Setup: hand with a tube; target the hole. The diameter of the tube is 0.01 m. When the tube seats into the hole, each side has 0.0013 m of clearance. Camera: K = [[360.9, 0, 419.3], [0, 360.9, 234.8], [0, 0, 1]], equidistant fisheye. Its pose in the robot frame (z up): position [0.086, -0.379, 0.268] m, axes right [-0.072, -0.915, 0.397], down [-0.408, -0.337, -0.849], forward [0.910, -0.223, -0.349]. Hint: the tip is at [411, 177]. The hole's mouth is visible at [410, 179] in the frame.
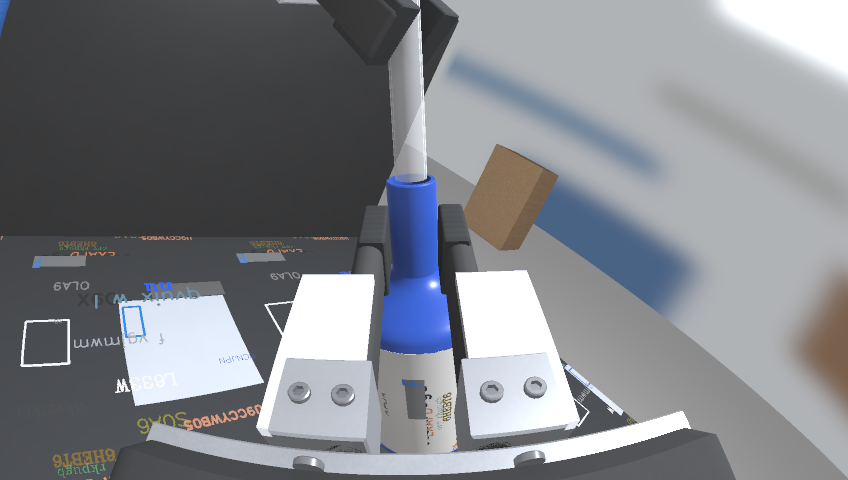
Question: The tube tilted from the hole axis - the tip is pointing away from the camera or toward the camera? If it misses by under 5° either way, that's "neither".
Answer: neither
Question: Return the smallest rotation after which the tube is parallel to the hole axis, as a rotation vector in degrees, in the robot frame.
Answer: [0, 0, 0]
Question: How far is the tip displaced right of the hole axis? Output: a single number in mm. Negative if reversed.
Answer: 0
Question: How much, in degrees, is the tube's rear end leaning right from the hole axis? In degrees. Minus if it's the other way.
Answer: 0
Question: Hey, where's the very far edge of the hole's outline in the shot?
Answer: [410, 174]
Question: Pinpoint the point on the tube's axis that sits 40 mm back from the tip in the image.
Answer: [404, 48]
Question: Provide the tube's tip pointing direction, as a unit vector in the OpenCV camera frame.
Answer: [0.04, 0.91, 0.41]
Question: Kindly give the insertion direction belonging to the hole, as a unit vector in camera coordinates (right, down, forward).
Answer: [0.04, 0.91, 0.41]
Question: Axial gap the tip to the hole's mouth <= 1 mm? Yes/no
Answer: Yes
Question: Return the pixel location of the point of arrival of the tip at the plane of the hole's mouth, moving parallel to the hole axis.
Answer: [411, 178]
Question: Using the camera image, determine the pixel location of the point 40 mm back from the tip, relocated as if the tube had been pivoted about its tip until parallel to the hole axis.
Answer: [404, 48]
